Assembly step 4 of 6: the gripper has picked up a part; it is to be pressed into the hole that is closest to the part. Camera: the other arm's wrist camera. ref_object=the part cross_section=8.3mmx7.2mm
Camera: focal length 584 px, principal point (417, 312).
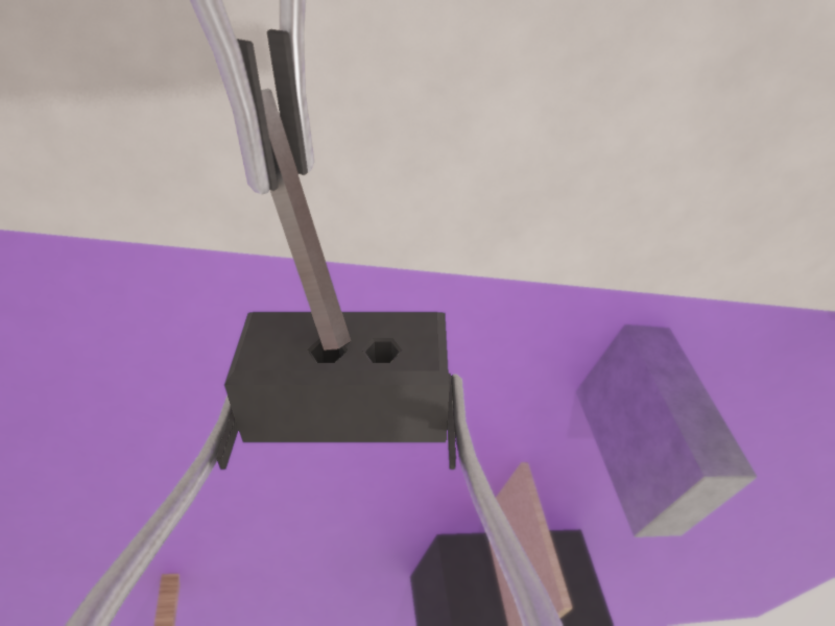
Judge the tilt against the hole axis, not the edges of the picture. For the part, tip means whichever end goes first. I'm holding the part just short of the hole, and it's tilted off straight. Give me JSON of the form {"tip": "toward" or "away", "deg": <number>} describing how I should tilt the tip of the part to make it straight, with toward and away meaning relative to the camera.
{"tip": "away", "deg": 20}
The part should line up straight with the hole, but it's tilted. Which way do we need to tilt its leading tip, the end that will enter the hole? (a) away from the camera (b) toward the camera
a
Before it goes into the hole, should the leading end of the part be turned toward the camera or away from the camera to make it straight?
away
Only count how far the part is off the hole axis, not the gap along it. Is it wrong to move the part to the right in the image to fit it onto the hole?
Yes
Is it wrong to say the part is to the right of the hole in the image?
No
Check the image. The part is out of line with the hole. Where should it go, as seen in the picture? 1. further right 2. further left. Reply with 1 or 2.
2
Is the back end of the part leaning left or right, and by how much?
Left, 10°
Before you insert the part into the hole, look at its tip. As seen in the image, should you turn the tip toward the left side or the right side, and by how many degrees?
The left side, 10 degrees
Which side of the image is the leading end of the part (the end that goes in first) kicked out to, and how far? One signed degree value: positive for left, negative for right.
-10°
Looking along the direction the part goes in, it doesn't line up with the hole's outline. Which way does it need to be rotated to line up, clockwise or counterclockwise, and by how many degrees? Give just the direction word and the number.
counterclockwise 12
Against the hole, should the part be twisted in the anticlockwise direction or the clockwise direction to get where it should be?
anticlockwise
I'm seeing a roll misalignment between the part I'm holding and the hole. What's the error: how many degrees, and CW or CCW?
12° CW
